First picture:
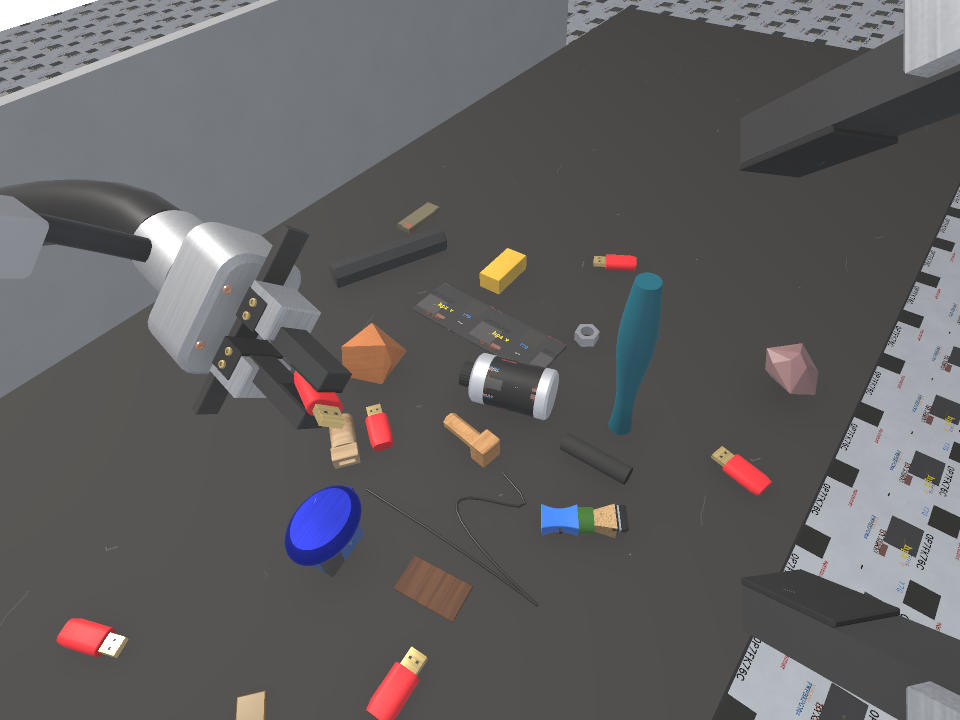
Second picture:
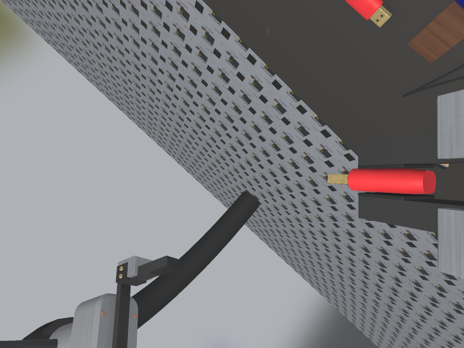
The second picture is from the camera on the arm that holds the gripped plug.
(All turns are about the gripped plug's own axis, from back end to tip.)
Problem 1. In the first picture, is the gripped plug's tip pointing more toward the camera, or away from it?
Toward
